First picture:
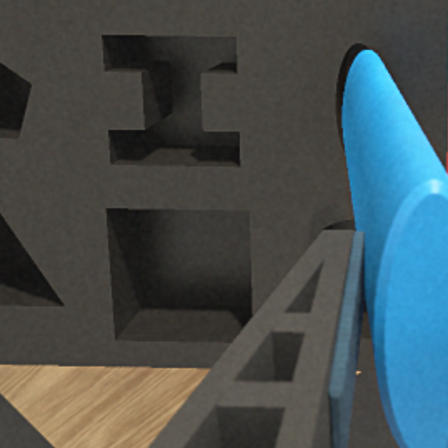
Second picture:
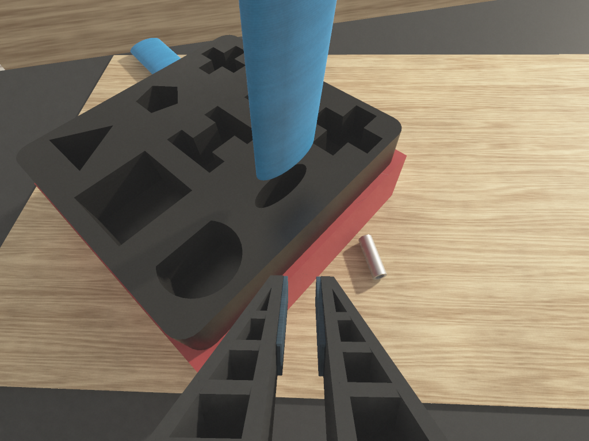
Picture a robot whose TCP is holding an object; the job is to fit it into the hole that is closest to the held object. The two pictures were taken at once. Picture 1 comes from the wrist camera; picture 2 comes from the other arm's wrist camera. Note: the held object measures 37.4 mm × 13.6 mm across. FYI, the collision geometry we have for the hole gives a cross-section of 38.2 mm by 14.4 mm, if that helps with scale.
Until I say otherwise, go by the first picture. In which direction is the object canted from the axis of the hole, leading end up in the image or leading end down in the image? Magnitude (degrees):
1° up
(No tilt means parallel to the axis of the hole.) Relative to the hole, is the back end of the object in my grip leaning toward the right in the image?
Yes
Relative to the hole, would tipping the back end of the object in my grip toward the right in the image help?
No
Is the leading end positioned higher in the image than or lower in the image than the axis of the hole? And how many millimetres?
1 mm higher
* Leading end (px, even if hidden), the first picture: (367, 117)
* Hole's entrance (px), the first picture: (358, 105)
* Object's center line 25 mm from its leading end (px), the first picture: (373, 139)
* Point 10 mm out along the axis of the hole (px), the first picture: (356, 111)
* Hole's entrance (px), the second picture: (281, 184)
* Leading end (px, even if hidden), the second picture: (286, 156)
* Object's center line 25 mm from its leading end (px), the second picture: (287, 118)
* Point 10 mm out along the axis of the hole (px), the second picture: (280, 173)
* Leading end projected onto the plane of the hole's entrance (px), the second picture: (289, 187)
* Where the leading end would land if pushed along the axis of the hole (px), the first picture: (373, 100)
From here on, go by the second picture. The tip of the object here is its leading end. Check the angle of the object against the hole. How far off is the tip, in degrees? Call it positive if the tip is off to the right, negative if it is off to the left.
-5°
